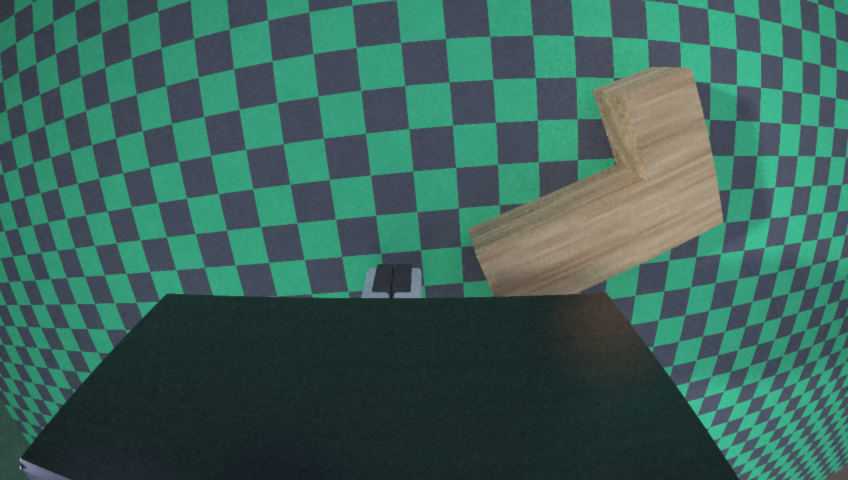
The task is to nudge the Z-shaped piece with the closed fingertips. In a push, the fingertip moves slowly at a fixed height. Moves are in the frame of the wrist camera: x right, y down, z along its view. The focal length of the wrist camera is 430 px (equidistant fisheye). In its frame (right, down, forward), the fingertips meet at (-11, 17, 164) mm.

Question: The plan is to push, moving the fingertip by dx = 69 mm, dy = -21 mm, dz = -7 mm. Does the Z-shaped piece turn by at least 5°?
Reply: No

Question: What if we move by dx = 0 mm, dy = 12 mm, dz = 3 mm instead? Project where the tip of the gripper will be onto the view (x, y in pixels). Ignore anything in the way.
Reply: (395, 312)

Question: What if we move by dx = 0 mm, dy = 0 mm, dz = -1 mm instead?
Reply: (394, 283)

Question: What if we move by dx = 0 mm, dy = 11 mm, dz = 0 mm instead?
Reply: (395, 312)

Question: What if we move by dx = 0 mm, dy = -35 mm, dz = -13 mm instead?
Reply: (392, 187)
